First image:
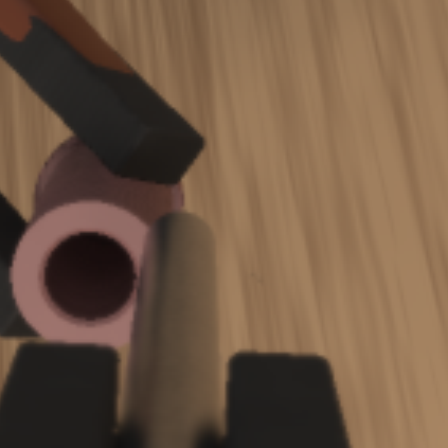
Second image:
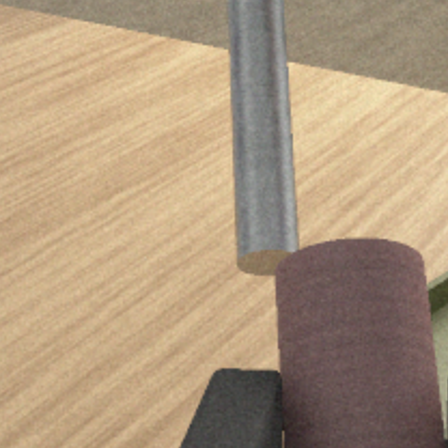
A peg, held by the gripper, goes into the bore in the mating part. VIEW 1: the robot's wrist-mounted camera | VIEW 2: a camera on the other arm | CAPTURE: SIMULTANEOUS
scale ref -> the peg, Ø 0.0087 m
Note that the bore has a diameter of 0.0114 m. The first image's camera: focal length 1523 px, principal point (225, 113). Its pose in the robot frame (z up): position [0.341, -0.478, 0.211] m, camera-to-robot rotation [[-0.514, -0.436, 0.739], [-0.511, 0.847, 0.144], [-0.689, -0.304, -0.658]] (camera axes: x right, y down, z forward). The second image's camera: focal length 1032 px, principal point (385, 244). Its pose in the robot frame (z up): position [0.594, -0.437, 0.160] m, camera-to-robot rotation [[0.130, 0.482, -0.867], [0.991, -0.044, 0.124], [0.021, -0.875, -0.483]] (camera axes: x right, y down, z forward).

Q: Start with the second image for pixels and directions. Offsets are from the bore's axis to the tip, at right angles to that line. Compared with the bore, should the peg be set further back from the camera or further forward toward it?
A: Further forward
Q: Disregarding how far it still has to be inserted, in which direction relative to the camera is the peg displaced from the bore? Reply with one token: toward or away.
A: away
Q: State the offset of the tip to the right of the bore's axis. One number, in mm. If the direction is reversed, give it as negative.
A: -10.6
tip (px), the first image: (179, 246)
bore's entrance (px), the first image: (89, 277)
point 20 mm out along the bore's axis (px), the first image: (76, 328)
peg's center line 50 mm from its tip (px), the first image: (171, 396)
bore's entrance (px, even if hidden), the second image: (349, 270)
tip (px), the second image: (268, 263)
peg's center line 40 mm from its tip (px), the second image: (256, 23)
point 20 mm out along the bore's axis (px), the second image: (338, 136)
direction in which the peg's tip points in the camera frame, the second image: [0.09, 0.90, -0.42]
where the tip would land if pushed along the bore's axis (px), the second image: (270, 295)
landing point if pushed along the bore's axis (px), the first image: (180, 236)
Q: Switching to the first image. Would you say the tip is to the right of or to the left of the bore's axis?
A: right
